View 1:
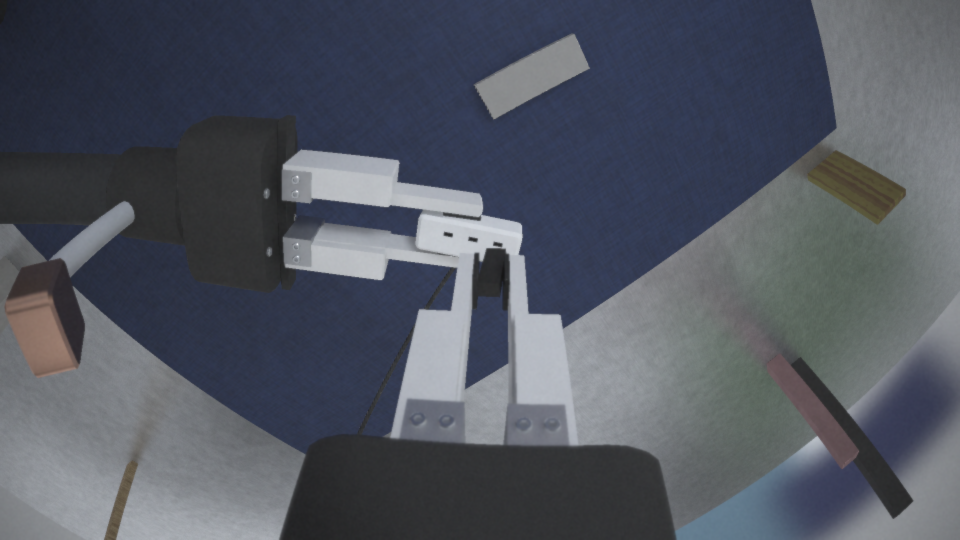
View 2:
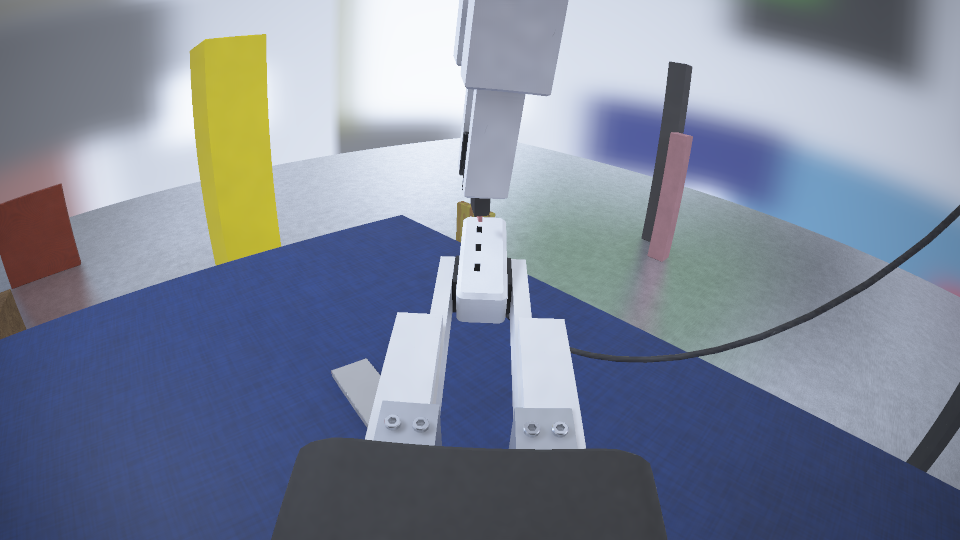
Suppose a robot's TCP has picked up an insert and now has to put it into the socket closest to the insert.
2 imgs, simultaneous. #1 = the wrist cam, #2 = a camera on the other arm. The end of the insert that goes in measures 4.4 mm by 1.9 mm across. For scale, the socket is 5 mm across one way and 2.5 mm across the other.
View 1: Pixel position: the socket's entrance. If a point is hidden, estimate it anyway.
x=497, y=244
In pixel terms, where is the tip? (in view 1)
x=497, y=249
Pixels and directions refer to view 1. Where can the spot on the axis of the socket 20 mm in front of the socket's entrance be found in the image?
x=495, y=262
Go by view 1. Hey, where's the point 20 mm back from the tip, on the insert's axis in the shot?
x=493, y=267
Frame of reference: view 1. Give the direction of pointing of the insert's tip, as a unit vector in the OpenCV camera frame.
[0.13, -0.48, 0.87]
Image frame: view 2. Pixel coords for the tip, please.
x=479, y=219
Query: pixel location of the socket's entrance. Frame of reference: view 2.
x=479, y=229
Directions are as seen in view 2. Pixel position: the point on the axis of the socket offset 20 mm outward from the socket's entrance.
x=480, y=193
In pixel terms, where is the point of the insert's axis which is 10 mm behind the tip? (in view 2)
x=480, y=201
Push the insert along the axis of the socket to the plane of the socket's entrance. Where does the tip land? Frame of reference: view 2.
x=479, y=229
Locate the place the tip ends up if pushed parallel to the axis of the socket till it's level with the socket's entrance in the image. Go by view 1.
x=498, y=244
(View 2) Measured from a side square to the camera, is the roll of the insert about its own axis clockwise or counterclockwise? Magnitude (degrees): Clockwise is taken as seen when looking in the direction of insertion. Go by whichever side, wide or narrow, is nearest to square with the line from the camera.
Unclear from this view: probably between 7.0 degrees counterclockwise and 49.0 degrees counterclockwise. I'd look again from closer, or from another side.
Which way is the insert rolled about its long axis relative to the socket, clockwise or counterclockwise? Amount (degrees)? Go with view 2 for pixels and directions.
Hard to tell from this view: probably between 7.0 degrees counterclockwise and 36.0 degrees counterclockwise. I'd look again from closer, or from another side.
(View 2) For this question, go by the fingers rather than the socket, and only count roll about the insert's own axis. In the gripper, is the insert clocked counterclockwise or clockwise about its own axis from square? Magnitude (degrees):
Can't tell exactly from this view: probably between 3.0 degrees clockwise and 26.0 degrees counterclockwise. A closer look or another angle would help.
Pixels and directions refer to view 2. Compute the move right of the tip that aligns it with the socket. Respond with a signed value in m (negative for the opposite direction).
+0.0001
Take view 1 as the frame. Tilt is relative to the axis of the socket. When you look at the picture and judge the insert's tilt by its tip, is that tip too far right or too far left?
The tip is too far right.
